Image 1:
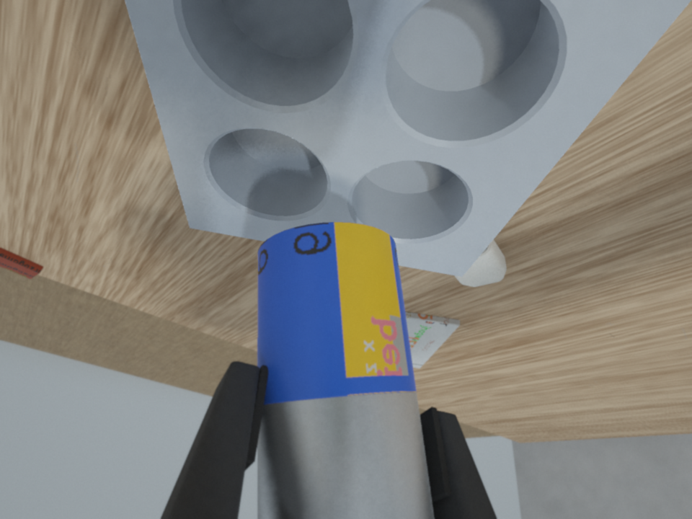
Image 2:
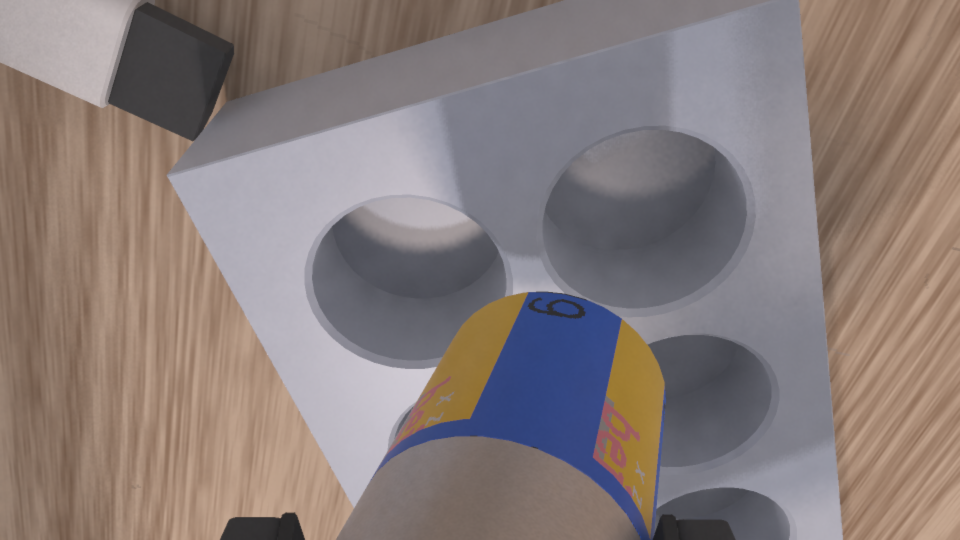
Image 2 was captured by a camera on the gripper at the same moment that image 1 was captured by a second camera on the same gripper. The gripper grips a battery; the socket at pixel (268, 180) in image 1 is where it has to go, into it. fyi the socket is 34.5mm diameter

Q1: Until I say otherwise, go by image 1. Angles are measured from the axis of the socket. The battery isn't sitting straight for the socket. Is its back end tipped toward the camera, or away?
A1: Away

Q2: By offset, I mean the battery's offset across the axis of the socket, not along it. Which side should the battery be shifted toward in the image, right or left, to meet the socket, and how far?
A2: Left, 19 mm

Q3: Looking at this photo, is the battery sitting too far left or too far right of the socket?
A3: It's sitting too far right.

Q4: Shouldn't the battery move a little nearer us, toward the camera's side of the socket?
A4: No

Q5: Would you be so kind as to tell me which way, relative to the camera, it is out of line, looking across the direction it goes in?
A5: Toward the camera

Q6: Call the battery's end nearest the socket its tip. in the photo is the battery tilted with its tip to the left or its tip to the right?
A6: left

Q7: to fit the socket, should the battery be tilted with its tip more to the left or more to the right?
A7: right
